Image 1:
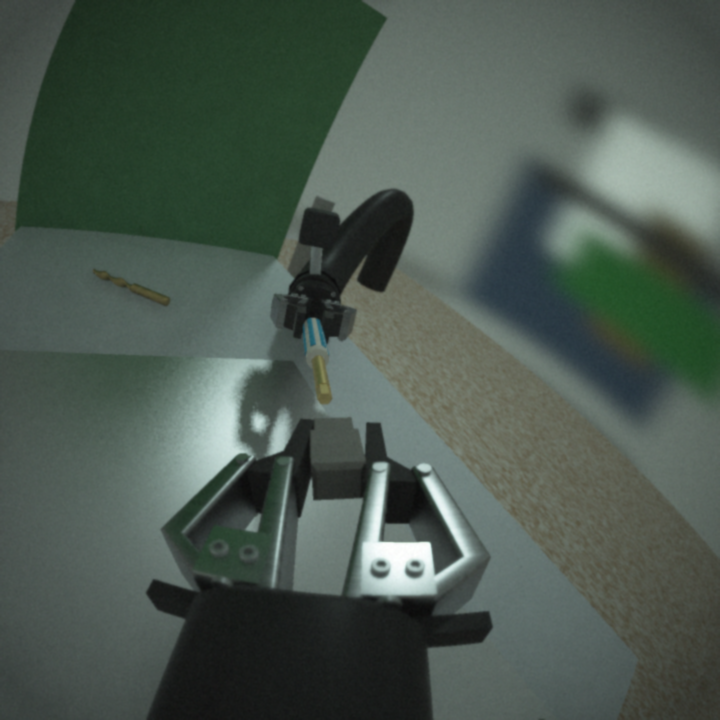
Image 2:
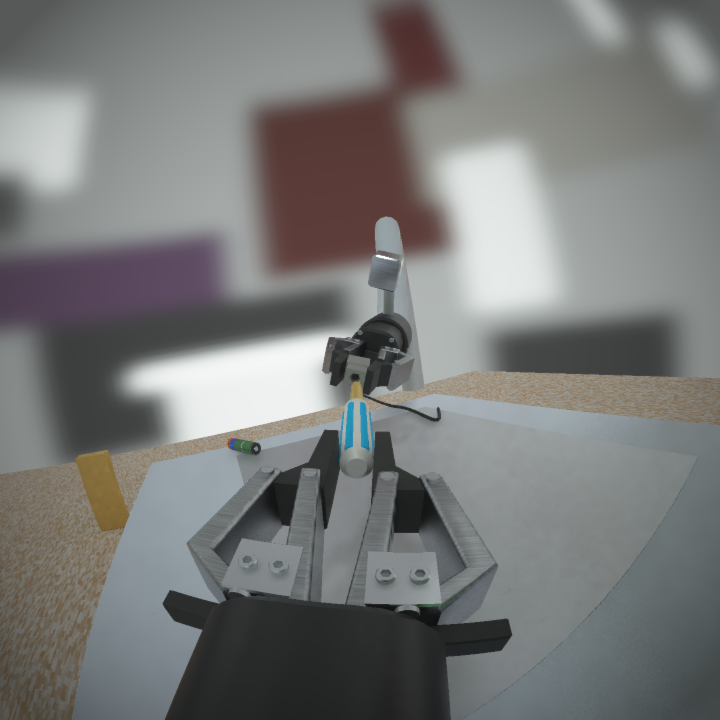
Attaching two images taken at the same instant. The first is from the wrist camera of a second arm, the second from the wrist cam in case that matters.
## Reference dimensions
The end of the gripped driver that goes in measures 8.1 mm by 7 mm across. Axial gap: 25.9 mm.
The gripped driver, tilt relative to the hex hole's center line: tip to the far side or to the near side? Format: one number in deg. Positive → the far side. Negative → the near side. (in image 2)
+4

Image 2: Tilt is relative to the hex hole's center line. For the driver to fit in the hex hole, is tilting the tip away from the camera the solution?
No

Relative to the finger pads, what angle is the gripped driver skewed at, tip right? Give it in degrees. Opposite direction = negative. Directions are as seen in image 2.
-5

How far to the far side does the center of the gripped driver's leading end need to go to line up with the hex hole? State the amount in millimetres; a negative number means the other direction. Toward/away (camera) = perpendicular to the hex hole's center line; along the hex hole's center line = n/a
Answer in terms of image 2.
+3.4

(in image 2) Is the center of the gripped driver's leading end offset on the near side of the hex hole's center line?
Yes

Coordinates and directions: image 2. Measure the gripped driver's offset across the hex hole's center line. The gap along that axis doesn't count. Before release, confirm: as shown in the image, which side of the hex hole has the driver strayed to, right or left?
Right
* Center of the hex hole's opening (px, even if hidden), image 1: (332, 431)
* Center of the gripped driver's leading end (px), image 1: (324, 399)
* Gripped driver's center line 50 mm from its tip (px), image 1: (317, 359)
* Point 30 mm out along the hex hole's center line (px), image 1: (329, 401)
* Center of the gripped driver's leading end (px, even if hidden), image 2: (356, 386)
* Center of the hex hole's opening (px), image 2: (354, 378)
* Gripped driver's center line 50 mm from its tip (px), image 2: (356, 410)
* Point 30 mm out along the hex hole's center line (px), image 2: (351, 391)
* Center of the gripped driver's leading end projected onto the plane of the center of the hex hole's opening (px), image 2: (358, 375)
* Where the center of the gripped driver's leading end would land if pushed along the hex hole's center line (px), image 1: (326, 425)
